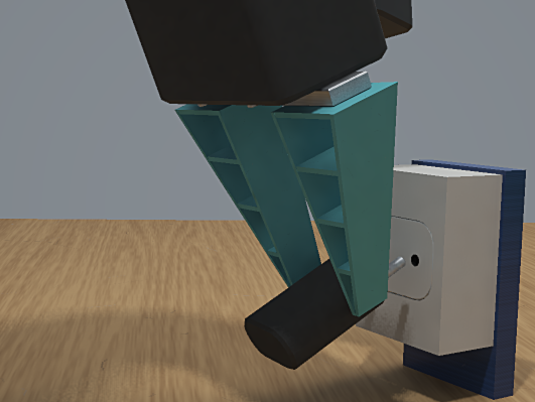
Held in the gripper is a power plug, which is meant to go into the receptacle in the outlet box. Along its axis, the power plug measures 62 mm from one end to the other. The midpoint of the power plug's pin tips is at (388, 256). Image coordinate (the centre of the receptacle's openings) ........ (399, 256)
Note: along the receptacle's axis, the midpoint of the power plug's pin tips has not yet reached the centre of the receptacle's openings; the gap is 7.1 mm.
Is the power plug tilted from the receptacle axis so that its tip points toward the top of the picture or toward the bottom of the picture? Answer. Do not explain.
up
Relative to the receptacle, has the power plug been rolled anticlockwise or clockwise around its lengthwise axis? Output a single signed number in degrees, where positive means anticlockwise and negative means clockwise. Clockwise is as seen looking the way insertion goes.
1.0
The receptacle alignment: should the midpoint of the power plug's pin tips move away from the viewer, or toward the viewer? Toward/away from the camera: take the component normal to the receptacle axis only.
away
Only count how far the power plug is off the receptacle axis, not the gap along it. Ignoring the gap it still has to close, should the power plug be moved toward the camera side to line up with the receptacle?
No
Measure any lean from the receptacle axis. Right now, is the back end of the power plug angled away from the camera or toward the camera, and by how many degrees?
Away from the camera, 10.7 degrees
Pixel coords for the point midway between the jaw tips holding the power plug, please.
(338, 297)
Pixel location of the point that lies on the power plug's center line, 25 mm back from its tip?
(341, 290)
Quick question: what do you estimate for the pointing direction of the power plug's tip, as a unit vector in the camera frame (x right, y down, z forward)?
[0.78, -0.51, 0.36]
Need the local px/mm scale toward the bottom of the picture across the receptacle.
2.5
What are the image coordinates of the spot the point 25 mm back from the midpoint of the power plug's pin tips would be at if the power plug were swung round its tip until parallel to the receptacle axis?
(337, 261)
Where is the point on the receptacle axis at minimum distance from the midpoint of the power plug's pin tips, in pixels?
(385, 257)
